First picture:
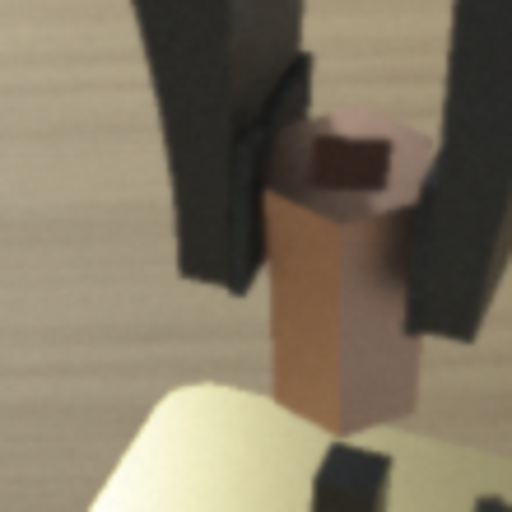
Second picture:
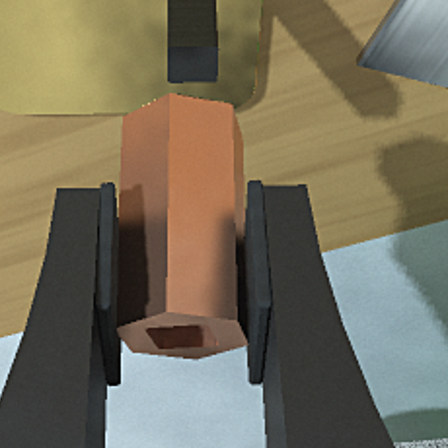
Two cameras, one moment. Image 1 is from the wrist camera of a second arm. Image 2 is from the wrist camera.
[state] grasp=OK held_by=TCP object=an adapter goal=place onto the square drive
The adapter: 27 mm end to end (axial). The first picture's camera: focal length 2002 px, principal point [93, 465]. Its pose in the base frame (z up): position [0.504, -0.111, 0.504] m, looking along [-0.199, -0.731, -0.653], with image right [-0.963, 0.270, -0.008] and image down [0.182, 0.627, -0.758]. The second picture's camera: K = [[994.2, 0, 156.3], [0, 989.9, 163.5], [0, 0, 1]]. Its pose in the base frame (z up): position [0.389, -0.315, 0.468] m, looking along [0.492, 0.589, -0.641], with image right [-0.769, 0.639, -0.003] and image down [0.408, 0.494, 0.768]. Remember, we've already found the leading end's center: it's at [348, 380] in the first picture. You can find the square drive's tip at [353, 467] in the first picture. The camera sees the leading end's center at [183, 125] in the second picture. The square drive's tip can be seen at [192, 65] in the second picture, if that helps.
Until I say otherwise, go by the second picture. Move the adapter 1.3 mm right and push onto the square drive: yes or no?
No. Tilt the adapter's tail end 10° closer to the camera, pivoting on its leading end. Twist it 12° clockwise, as seen from its tail end. Then make that move, and push it straight on.
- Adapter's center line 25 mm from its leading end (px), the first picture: [349, 177]
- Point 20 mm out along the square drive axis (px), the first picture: [370, 298]
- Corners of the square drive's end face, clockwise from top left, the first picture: [331, 439], [394, 455], [375, 496], [311, 479]
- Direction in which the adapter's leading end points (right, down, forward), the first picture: [0.09, 0.64, 0.76]
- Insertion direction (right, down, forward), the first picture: [0.01, 0.76, 0.65]
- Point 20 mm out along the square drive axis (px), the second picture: [196, 189]
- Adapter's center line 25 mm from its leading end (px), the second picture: [182, 323]
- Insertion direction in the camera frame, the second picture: [0.00, -0.77, 0.64]
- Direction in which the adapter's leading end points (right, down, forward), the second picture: [0.02, -0.87, 0.50]
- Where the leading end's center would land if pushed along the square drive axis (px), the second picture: [182, 65]
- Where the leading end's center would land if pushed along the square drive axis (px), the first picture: [340, 464]
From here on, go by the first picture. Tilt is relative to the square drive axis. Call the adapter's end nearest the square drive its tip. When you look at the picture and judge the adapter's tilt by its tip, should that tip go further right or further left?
The tip should go further left.
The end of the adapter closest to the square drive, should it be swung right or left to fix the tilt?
It should be swung left.
